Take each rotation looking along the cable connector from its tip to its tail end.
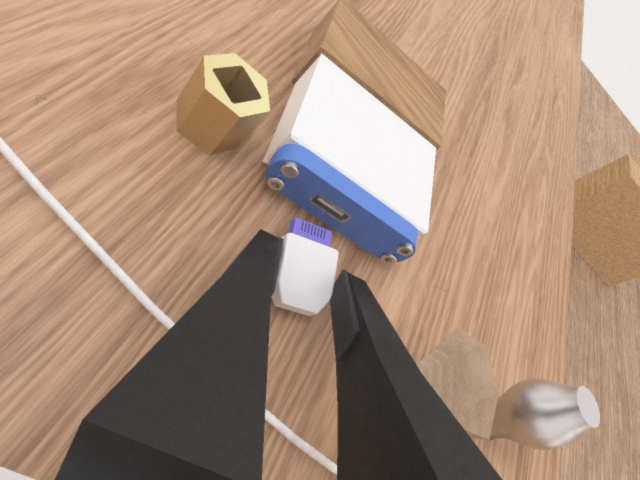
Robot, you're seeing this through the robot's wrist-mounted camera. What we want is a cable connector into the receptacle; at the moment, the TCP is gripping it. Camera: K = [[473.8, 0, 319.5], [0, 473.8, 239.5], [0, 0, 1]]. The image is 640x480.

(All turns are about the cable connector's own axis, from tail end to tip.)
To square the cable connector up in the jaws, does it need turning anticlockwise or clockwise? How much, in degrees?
Clockwise, 12°
